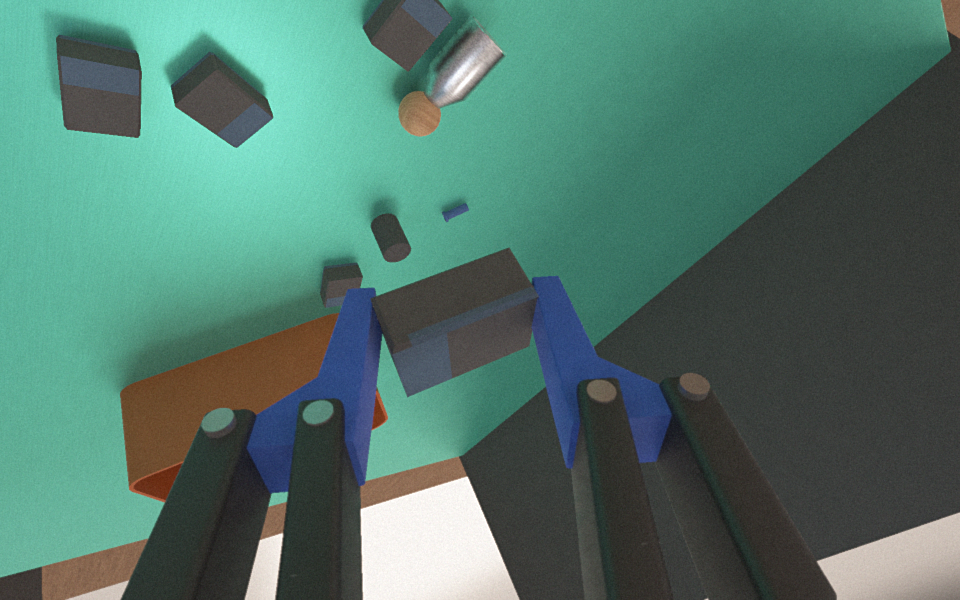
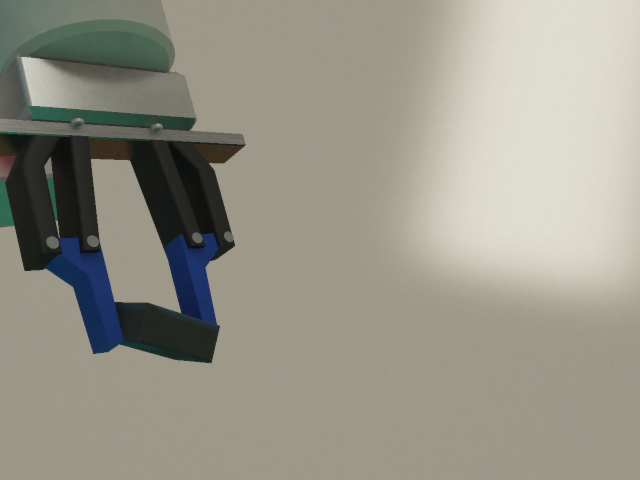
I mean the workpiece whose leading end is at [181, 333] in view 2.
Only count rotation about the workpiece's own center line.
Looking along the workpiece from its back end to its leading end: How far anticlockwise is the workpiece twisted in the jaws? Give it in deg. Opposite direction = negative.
+20
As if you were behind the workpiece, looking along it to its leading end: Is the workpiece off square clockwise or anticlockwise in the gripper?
Anticlockwise
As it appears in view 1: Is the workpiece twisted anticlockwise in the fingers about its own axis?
Yes
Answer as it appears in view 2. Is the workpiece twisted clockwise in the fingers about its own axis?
Yes
